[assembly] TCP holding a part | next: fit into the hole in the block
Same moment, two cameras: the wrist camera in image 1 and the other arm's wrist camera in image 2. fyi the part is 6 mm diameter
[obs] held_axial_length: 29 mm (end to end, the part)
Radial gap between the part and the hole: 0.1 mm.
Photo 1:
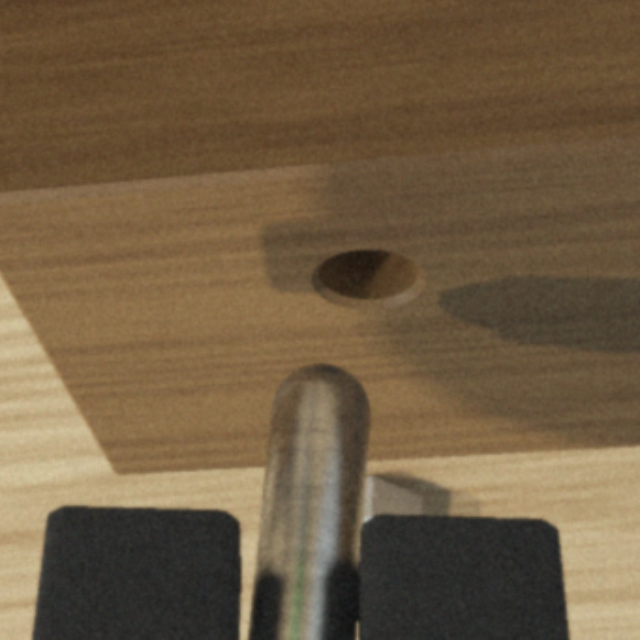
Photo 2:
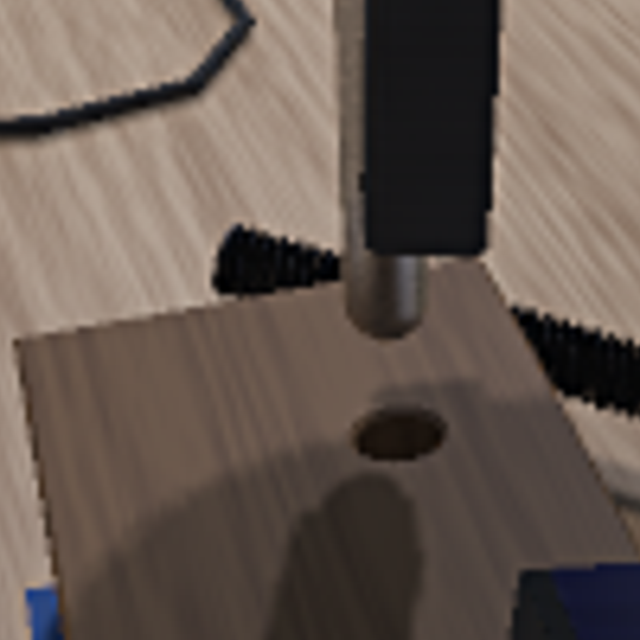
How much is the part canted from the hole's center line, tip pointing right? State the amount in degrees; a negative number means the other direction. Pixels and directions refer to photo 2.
-3
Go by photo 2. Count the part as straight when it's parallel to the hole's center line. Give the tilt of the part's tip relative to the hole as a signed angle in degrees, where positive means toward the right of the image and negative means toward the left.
-3°
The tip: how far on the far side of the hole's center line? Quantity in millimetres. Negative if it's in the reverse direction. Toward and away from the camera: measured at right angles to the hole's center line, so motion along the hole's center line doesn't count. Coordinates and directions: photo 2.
+2.7
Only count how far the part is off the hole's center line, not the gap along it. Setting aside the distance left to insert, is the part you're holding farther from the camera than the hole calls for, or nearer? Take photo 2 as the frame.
Farther
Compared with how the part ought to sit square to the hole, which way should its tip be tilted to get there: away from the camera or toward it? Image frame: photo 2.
Away from the camera
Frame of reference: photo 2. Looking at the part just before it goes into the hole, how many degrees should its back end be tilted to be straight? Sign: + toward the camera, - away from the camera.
+4°
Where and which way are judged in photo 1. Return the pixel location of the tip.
(324, 371)
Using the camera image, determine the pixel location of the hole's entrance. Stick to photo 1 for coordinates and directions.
(368, 280)
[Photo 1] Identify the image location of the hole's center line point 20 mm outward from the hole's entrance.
(372, 584)
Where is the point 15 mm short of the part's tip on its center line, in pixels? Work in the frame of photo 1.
(305, 600)
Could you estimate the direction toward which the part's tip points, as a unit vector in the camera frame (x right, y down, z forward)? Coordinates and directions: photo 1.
[0.12, -0.75, 0.65]
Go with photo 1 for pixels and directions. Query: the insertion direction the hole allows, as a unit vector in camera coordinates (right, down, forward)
[0.05, -0.79, 0.61]
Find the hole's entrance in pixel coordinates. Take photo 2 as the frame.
(398, 433)
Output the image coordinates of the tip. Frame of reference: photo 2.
(386, 336)
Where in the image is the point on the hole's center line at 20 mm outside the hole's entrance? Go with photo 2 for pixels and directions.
(376, 180)
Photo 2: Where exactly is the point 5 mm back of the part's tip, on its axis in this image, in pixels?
(385, 271)
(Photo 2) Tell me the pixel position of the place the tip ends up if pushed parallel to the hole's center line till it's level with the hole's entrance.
(393, 413)
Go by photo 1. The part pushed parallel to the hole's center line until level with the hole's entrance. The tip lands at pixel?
(324, 281)
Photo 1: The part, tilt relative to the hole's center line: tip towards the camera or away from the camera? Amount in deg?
Away, 4°
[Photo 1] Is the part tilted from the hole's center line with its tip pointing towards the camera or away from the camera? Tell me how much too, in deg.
Away, 4°
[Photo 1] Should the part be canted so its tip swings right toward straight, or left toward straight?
Left
